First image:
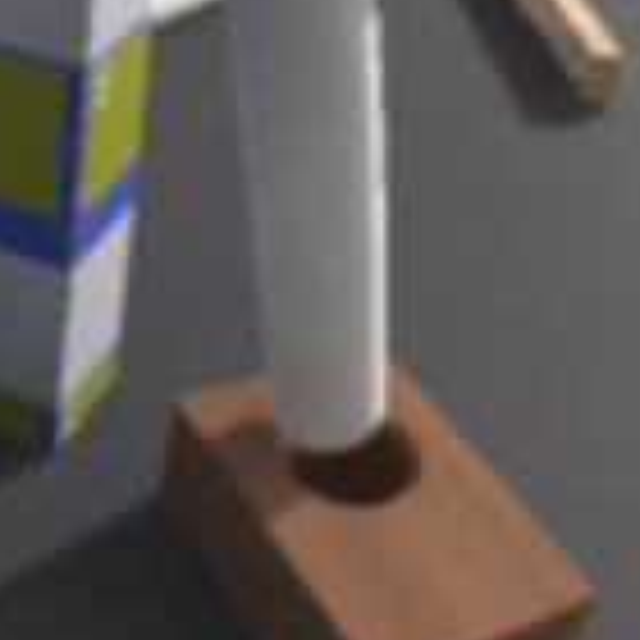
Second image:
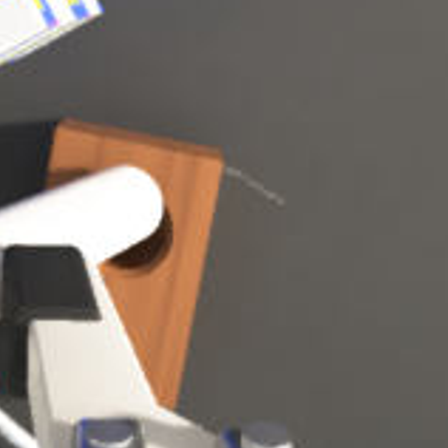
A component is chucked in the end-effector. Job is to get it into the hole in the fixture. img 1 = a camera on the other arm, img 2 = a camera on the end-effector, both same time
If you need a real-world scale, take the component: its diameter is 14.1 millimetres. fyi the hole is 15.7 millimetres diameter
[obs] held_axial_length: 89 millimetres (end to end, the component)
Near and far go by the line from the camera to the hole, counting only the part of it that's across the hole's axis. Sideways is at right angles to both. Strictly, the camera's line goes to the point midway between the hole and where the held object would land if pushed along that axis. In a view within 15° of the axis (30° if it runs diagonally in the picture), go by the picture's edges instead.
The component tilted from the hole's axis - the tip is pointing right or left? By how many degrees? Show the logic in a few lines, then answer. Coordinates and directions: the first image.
Tip at (327, 404)
50 mm back along its center line: (306, 76)
If it were straight, that would be at (407, 30)
The difference has a component of 85.5 px left
At about 9.94 px/mm, that's 85.5 / 9.94 = 8.6 mm
Its rear end leans asin(8.6 / 50) = 10° that way, so its tip points right
=> Right, 10°
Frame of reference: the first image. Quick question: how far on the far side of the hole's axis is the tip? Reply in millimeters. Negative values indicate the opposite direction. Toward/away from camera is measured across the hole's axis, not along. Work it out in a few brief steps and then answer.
Tip at (327, 404), hole at (350, 454)
Gap along the axis ≈ 3.5 mm
Pushed straight in, it lands at (321, 425)
Its miss has a component of 20.5 px away from the camera
Scale that way ≈ 5.35 px/mm
Offset = 20.5 / 5.35 = 3.8 mm
=> 3.8
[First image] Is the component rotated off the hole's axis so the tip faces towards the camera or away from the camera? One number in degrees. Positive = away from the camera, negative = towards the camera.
13
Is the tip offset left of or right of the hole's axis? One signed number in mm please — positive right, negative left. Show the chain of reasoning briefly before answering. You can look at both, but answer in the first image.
Tip at (327, 404), hole at (350, 454)
Gap along the axis ≈ 3.5 mm
Pushed straight in, it lands at (321, 425)
Its miss has a component of 35.1 px left
Scale that way ≈ 8.06 px/mm
Offset = 35.1 / 8.06 = 4.4 mm
=> -4.4
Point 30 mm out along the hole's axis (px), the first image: (403, 249)
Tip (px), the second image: (124, 203)
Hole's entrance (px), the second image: (123, 230)
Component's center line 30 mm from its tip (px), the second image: (61, 232)
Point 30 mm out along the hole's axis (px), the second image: (112, 266)
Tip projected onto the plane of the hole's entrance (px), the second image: (125, 200)
